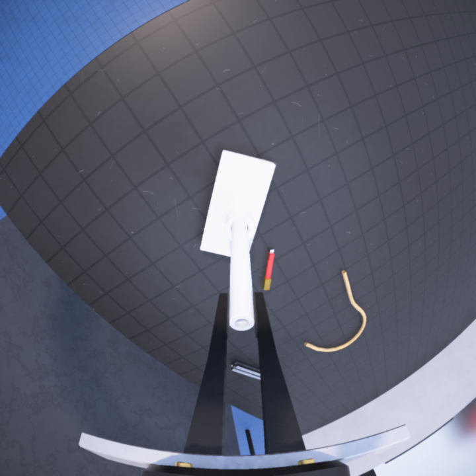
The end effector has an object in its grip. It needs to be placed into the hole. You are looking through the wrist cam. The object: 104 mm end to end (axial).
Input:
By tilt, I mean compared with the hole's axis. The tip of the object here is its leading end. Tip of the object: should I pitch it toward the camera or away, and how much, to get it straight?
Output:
Away, 6°
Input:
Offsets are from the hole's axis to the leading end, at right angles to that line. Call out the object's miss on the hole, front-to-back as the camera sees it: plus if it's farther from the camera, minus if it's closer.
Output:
-4.6 mm
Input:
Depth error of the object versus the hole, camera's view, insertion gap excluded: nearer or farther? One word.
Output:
nearer
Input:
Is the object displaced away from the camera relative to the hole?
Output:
No
